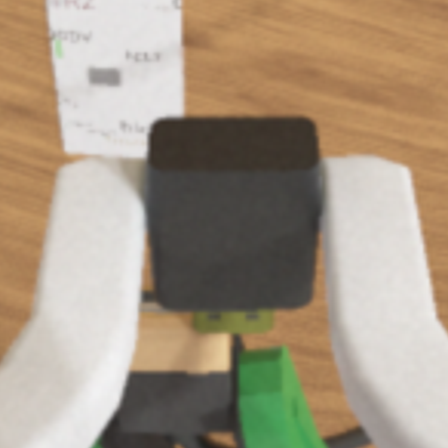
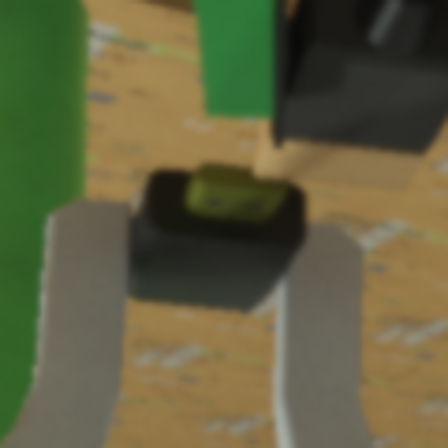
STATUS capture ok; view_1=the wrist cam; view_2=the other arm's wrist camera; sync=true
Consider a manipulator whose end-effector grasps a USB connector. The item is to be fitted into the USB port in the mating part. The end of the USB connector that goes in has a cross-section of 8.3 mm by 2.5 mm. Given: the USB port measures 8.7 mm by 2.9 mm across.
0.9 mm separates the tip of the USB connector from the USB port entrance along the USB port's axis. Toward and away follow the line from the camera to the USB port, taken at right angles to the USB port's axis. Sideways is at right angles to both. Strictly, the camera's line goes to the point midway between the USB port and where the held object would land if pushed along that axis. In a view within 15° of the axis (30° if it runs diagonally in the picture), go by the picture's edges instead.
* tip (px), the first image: [233, 324]
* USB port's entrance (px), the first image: [161, 301]
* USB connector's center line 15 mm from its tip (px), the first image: [233, 233]
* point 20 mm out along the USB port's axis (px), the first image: [143, 176]
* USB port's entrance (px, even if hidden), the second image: [330, 145]
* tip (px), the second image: [242, 177]
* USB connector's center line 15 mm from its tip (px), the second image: [213, 237]
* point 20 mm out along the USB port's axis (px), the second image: [288, 227]
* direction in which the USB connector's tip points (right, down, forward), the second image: [0.22, -0.27, -0.94]
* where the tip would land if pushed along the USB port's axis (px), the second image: [244, 173]
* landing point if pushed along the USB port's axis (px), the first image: [233, 329]
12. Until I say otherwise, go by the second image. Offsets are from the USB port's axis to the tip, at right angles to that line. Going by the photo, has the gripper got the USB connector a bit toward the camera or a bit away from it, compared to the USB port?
A bit toward the camera, 6 mm.
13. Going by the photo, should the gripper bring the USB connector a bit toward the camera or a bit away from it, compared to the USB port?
A bit away from the camera, 6 mm.
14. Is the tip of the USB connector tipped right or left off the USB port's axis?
right
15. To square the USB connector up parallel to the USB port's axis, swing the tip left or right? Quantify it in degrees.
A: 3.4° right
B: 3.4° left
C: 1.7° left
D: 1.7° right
C
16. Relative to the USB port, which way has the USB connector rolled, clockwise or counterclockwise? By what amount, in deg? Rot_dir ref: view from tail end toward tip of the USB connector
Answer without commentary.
0.6° counterclockwise
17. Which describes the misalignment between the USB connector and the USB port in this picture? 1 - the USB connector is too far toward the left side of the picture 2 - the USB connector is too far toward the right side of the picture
1
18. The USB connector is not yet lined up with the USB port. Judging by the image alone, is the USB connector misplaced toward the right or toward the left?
Toward the left
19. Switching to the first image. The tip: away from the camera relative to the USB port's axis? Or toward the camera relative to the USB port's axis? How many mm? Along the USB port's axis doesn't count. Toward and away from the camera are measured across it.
4 mm toward
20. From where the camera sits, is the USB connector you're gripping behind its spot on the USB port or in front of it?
In front
